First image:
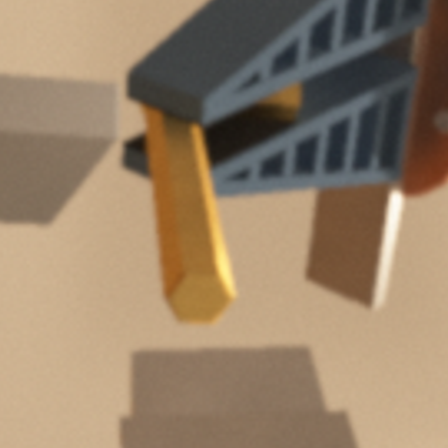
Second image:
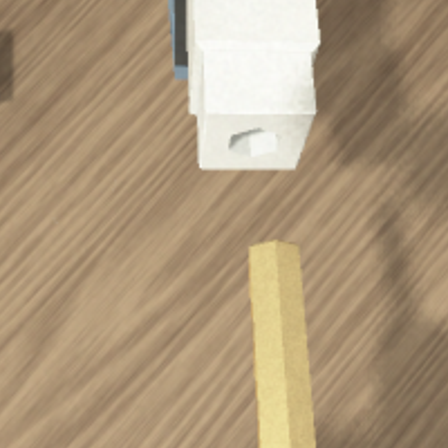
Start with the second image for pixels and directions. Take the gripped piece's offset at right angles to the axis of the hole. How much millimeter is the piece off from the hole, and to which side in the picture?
2 mm to the right

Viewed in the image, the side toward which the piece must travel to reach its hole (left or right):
Left

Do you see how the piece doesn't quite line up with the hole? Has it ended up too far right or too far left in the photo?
It's ended up too far right.

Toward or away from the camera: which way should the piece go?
Toward the camera

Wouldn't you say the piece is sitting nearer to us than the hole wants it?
No

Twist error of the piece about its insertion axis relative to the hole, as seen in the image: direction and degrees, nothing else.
counterclockwise 4°

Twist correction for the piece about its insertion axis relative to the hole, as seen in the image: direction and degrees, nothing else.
clockwise 4°
